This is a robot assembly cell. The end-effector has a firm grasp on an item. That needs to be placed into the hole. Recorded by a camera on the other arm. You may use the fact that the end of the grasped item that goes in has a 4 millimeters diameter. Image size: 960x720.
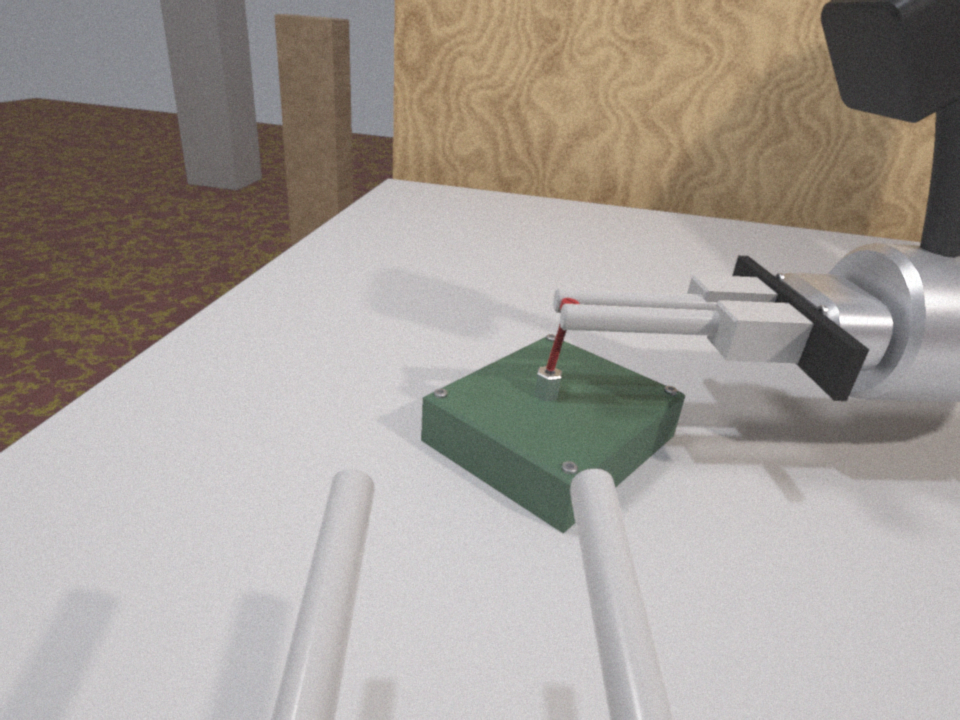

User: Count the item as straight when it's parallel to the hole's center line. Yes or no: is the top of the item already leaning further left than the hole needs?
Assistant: no
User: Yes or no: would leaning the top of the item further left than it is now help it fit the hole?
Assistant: yes
